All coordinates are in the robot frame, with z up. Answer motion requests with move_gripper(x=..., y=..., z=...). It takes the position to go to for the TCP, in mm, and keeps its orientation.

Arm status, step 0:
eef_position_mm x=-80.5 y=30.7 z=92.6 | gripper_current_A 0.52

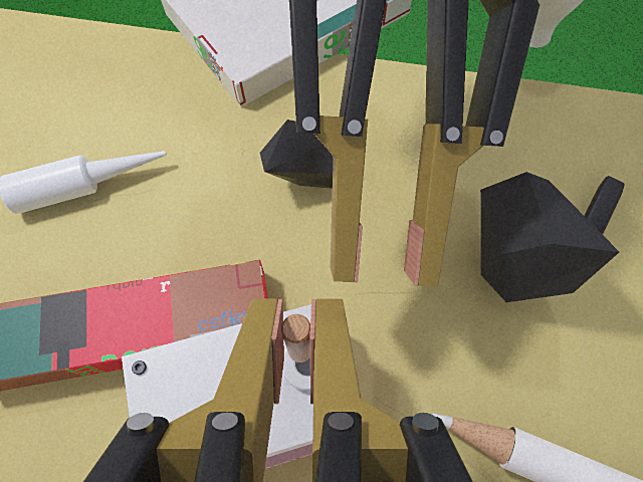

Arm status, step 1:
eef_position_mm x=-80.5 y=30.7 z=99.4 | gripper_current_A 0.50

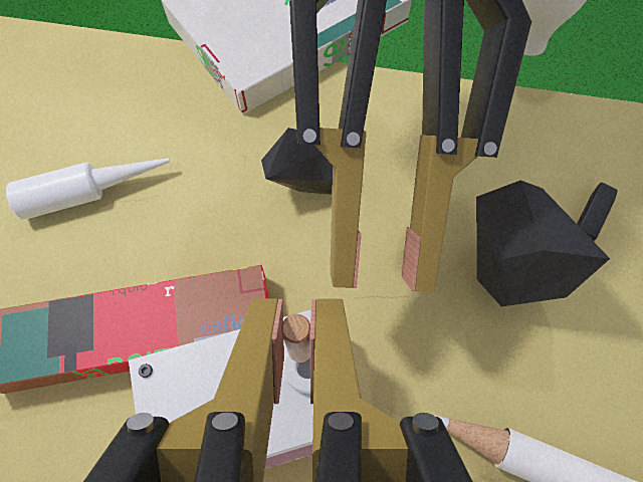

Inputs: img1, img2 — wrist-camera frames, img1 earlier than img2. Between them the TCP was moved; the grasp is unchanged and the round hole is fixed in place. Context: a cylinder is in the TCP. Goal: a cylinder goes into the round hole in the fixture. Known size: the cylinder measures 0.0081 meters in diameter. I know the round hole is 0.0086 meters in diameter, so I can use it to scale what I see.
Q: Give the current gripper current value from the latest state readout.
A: 0.50 A

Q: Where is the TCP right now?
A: x=-80.5 y=30.7 z=99.4

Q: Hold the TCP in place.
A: move_gripper(x=-80.5, y=30.7, z=99.4)
